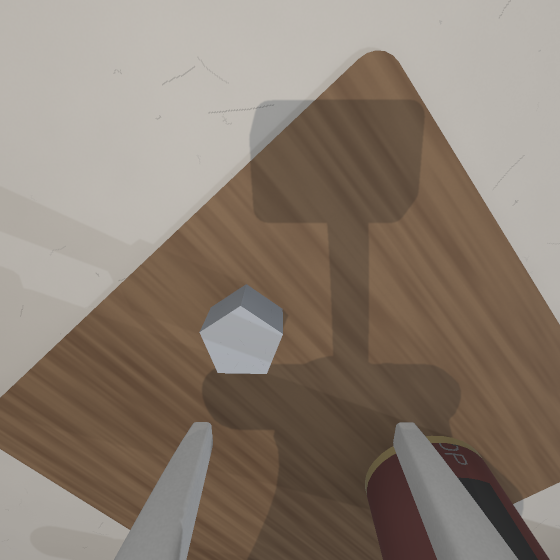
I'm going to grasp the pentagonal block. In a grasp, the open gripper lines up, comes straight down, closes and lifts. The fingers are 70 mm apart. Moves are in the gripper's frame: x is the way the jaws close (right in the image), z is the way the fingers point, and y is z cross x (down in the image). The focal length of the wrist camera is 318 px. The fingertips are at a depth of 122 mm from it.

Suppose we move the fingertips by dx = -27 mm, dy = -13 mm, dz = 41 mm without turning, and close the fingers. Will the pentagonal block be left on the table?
No.
